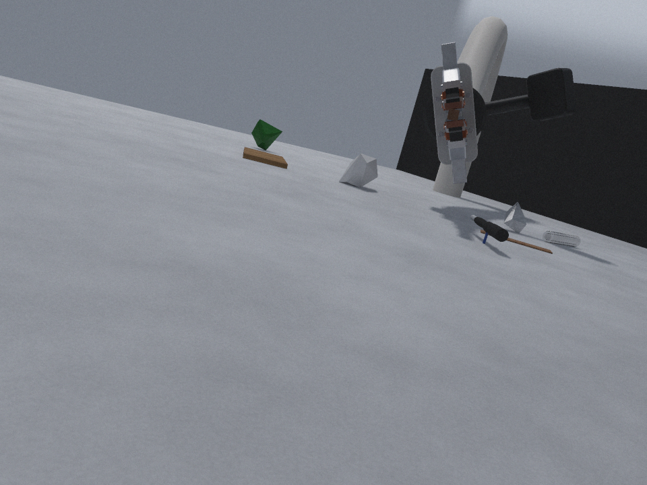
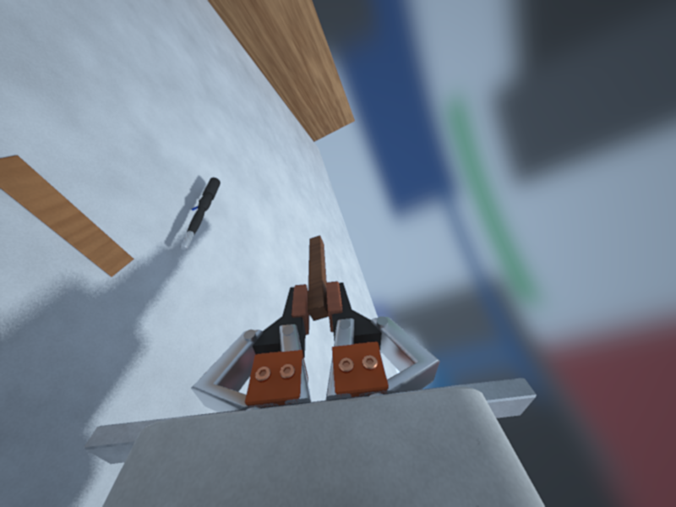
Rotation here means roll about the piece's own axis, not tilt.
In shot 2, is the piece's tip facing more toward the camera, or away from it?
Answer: Away

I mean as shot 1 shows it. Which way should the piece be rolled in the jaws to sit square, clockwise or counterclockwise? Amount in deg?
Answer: Counterclockwise, 16 deg
